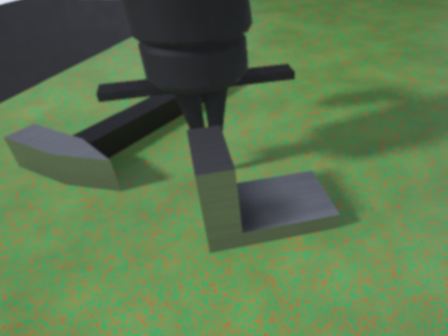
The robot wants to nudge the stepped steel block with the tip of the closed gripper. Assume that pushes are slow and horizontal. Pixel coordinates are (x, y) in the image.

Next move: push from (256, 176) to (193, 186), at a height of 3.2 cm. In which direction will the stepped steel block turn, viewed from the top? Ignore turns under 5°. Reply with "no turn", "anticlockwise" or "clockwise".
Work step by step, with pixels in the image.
In the image, it goes mostly left.
The center of mass is at (241, 195). Projected to the push's height, it's at (239, 178).
The push's line passes through the center of mass.
Pushing left, through the center of mass, slides it with almost no turn.
Answer: no turn
